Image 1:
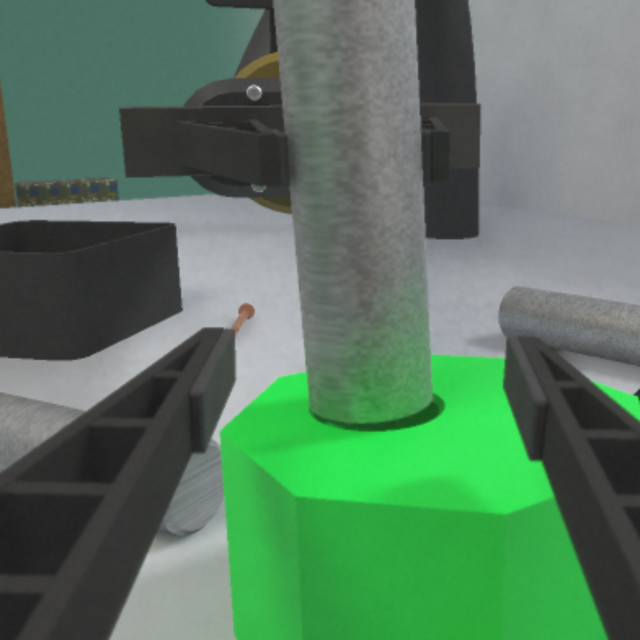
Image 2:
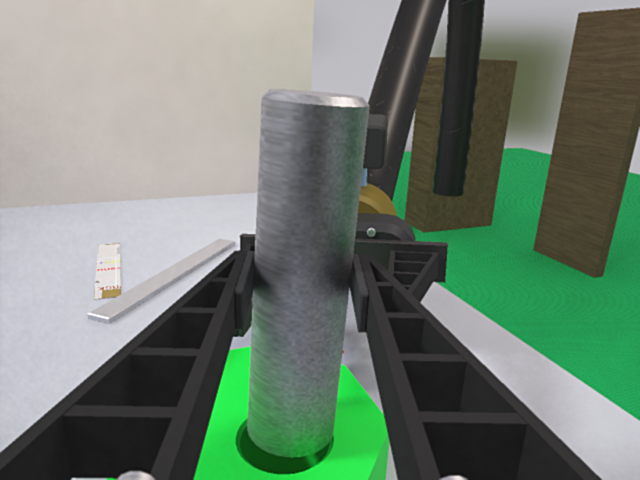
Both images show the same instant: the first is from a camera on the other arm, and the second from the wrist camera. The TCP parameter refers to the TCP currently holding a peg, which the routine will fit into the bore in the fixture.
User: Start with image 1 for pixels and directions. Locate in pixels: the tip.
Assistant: (371, 406)

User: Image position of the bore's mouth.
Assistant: (376, 405)

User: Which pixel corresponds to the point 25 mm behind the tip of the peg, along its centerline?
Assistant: (364, 305)

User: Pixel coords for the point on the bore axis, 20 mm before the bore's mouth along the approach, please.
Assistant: (375, 325)

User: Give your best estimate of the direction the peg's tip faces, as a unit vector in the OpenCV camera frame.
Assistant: [0.05, 0.96, 0.26]

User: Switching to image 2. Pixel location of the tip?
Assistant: (290, 430)

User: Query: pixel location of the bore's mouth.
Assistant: (285, 436)

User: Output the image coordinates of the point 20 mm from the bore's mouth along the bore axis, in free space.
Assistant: (286, 386)

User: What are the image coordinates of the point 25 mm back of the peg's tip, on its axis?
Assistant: (295, 367)

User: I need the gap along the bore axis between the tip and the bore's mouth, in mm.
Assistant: 1 mm

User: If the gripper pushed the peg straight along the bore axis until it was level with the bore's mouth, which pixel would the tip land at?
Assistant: (290, 432)

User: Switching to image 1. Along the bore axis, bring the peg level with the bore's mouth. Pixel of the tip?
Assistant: (371, 409)

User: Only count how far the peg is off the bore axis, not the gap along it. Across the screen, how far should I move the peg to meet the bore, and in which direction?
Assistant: 1 mm to the right

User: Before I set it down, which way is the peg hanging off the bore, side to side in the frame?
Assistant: Left

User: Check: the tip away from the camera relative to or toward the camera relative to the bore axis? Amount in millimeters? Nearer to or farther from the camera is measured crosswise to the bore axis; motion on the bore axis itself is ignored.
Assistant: Toward, 3 mm

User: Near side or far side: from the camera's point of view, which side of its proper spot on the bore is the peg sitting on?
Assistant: Near side

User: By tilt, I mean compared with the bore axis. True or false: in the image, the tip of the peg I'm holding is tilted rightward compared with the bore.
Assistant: True

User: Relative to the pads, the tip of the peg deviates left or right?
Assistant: Right

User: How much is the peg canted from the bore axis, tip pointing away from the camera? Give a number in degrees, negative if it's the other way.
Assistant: 1

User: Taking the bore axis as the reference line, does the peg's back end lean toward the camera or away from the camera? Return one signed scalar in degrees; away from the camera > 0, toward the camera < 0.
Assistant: -1
